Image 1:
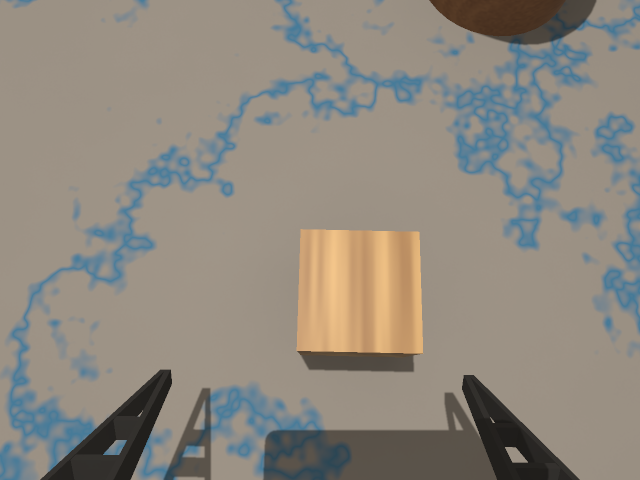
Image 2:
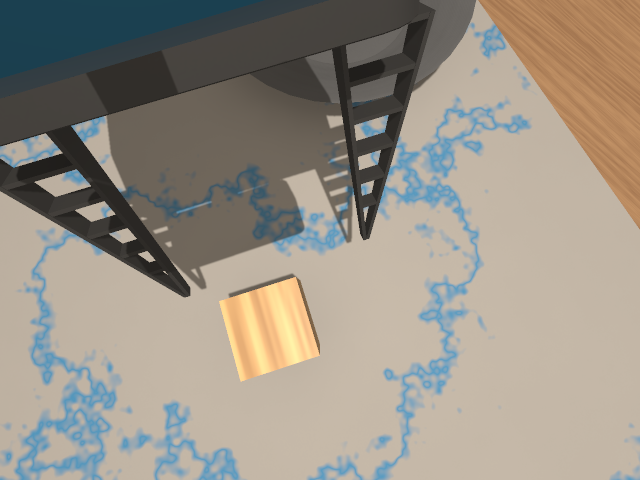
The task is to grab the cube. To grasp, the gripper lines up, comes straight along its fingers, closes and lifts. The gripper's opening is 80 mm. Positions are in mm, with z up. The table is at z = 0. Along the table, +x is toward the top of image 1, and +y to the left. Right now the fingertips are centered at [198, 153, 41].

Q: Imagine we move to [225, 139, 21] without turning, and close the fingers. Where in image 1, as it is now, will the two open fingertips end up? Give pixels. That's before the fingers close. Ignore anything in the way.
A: [237, 291] and [482, 295]

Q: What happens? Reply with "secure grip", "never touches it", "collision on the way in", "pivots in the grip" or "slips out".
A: secure grip

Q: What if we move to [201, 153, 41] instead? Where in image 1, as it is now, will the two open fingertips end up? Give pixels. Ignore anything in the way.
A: [172, 366] and [462, 371]

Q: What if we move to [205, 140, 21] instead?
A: [233, 355] and [486, 359]

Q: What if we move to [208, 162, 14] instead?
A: [169, 344] and [411, 349]

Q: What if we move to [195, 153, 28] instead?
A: [183, 385] and [451, 390]

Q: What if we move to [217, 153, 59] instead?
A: [156, 299] and [478, 305]
